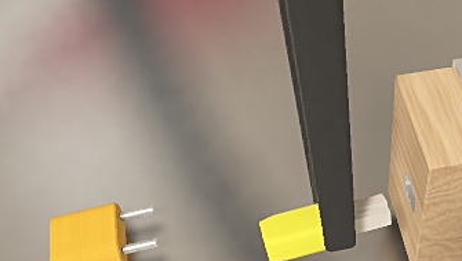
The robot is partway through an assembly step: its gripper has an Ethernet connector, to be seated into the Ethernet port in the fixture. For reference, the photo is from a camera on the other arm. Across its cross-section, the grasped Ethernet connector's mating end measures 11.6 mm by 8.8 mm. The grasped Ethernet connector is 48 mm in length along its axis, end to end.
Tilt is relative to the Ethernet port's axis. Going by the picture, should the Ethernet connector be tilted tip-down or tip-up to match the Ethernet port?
tip-down
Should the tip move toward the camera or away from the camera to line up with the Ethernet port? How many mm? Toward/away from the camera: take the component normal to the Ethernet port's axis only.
Hard to tell from this view: somewhere between 4.0 mm away and 15.0 mm away. A closer look or another angle would help.
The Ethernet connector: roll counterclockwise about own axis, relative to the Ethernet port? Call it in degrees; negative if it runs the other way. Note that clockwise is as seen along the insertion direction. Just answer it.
+21.0
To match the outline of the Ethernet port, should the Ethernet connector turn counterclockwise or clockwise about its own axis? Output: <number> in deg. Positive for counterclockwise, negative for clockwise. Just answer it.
-21.0
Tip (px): (386, 208)
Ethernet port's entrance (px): (409, 192)
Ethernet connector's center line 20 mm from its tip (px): (336, 222)
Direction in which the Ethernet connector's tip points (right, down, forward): [0.96, -0.26, 0.12]
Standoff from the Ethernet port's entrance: 11.6 mm
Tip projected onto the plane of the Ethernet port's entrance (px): (415, 203)
